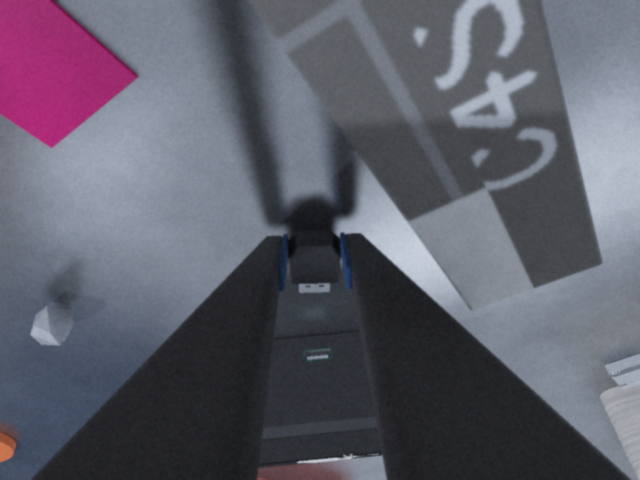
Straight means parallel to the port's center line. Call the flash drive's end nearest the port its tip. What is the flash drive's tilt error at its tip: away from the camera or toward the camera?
The tip is off by 8° away from the camera.
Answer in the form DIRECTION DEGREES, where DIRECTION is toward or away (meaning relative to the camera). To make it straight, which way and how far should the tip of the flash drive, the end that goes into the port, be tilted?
toward 8
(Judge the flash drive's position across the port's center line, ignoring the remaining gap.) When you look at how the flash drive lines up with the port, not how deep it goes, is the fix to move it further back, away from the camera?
No
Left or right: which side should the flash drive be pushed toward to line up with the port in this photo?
left
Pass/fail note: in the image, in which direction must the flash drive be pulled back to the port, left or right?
Left
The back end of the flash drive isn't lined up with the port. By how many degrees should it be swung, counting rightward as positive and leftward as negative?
-2°
